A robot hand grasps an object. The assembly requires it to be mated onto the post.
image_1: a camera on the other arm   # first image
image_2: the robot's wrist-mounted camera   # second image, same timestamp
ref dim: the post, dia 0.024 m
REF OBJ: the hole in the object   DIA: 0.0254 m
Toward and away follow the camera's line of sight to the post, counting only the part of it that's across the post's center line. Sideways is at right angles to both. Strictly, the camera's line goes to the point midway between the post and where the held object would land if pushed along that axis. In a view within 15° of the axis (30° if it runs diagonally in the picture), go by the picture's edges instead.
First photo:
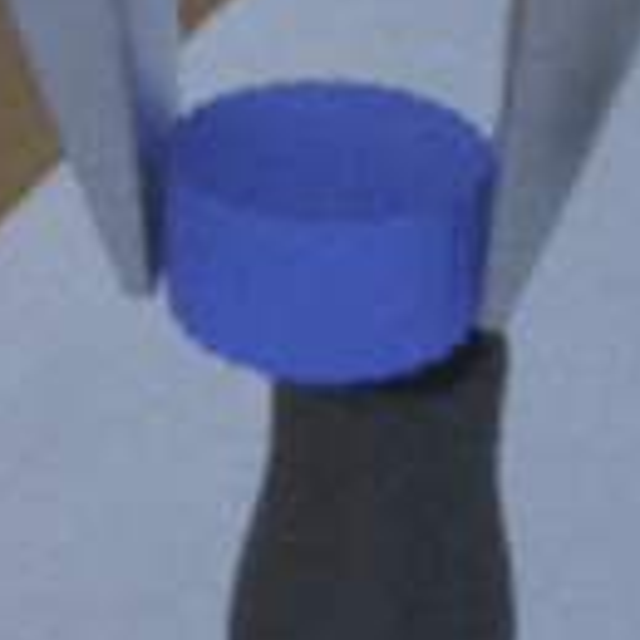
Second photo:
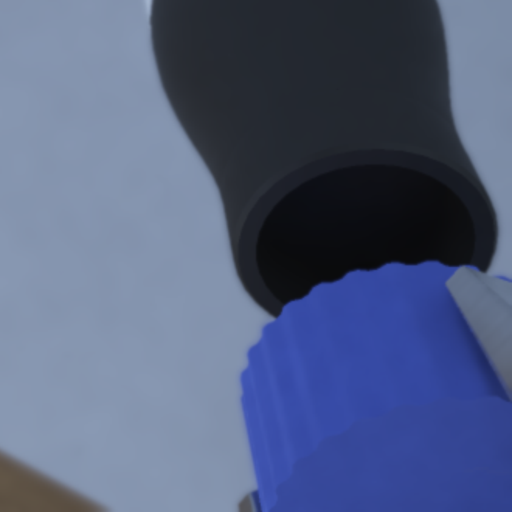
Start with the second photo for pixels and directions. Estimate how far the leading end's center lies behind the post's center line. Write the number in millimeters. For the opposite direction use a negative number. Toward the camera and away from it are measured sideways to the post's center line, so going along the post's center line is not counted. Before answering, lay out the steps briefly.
The second photo: leading end at (402, 383), post at (363, 249)
The first photo: leading end at (322, 292), post at (391, 339)
Let g be the gap along the axis, d the offset away from the second photo's camera, and s the offset to the right in the second photo
s ≈ -0.5 mm
In the second photo it looks 12.5 mm out along the axis: 0.66 g + 0.75 d = 12.5
In the first photo it looks 4.0 mm out along the axis: 0.84 g - 0.38 d - 0.38 s = 4.0
Solving: g = 8.6 mm, d = 9.1 mm
So: 9.1
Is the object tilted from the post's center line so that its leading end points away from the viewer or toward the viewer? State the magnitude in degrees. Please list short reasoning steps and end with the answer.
Leading end at (402, 383)
10 mm back along its center line: (434, 472)
If it were straight, that would be at (432, 471)
The difference has a component of 0.9 px away from the viewer
At about 8.28 px/mm, that's 0.9 / 8.28 = 0.1 mm
Its tail end leans asin(0.1 / 10) = 1° that way, so its leading end points toward the viewer
So: 1° toward
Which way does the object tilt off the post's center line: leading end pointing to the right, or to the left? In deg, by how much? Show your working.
Leading end at (402, 383)
10 mm back along its center line: (434, 472)
If it were straight, that would be at (432, 471)
The difference has a component of 2.2 px to the right
At about 12.59 px/mm, that's 2.2 / 12.59 = 0.2 mm
Its tail end leans asin(0.2 / 10) = 1° that way, so its leading end points to the left
So: 1° left
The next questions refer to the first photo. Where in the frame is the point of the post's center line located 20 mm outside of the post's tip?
(401, 158)
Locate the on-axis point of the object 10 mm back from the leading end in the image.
(326, 197)
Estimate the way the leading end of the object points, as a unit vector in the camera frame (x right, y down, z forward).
[-0.02, 0.87, 0.50]
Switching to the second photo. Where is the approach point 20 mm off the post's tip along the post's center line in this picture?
(417, 409)
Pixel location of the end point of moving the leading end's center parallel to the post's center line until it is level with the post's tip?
(381, 318)
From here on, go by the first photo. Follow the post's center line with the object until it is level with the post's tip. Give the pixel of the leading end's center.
(320, 369)
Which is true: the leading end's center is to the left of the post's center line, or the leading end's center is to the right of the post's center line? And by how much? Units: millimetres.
6.8 mm left
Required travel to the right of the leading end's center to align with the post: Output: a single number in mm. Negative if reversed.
6.8
